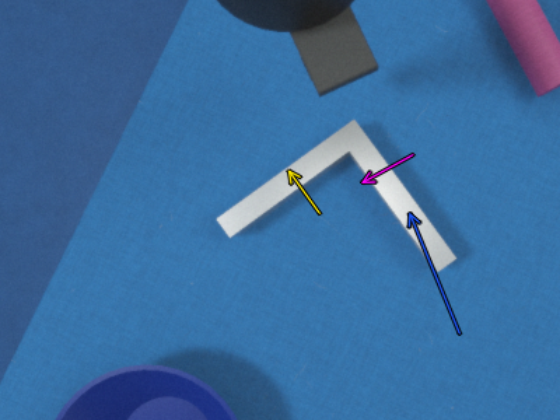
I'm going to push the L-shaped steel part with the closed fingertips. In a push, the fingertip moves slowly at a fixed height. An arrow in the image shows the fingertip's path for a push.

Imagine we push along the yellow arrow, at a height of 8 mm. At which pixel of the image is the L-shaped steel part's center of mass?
(344, 191)

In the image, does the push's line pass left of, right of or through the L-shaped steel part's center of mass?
Left of it

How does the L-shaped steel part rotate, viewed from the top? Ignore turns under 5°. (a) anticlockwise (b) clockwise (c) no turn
b
